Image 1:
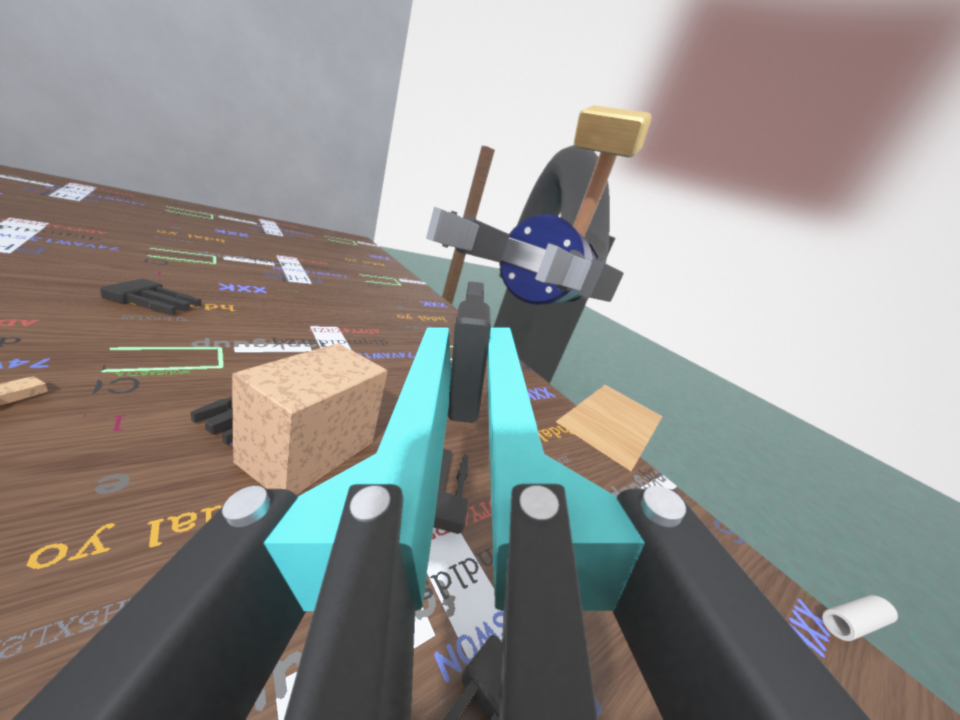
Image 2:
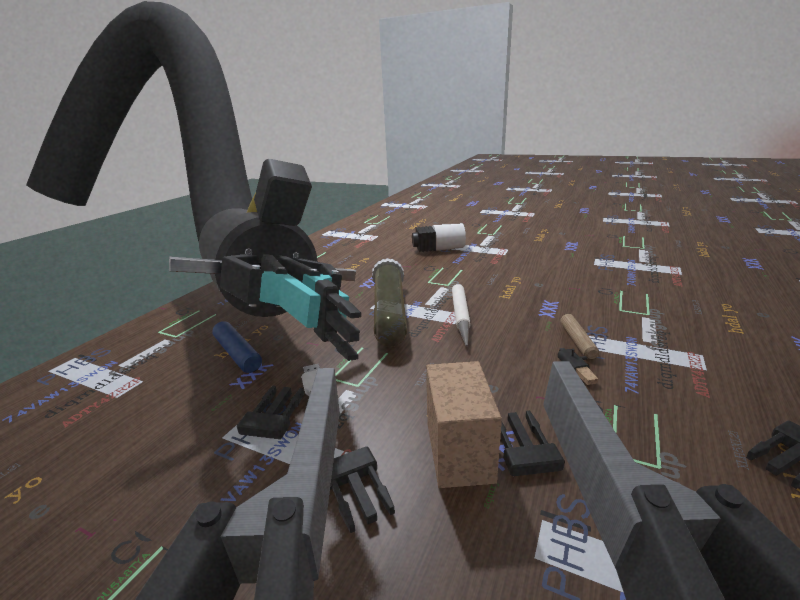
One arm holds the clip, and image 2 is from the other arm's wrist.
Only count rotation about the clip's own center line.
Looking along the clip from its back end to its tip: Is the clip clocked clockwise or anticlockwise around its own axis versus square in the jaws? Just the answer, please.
clockwise

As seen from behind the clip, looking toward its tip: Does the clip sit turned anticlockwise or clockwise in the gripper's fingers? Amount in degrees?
clockwise, 6°
